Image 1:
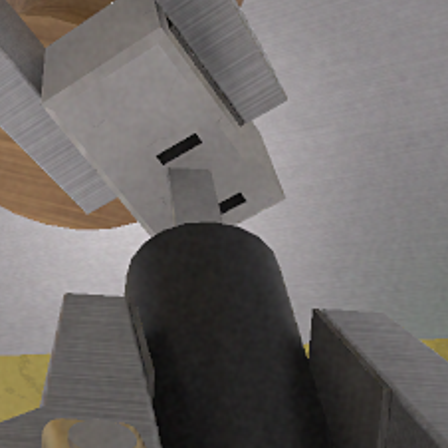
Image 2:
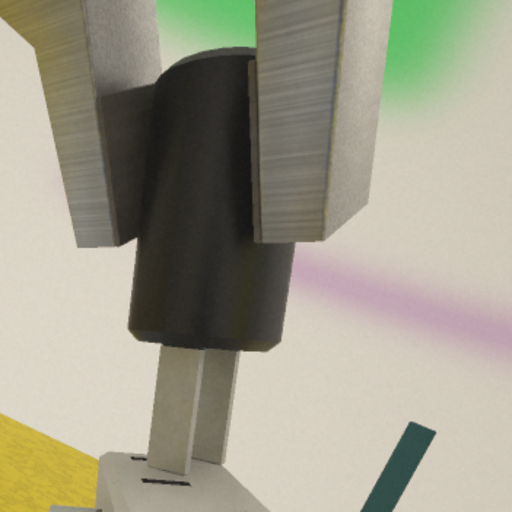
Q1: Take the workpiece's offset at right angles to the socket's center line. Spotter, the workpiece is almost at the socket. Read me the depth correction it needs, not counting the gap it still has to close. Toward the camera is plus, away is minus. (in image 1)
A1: +4 mm
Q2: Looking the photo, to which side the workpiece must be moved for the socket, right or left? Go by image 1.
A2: Right
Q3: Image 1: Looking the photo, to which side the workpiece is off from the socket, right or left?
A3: Left
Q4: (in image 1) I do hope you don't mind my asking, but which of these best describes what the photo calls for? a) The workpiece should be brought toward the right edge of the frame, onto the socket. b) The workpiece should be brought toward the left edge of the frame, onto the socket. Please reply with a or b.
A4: a
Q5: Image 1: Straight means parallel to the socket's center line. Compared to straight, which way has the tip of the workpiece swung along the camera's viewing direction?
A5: Toward the camera
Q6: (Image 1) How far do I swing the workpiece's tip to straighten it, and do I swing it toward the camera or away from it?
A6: 1.7°, away from the camera
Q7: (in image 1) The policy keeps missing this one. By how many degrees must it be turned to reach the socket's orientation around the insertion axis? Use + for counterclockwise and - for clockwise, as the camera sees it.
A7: 38.5°
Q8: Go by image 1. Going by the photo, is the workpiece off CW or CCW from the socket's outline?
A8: It's off 38.5° CW.
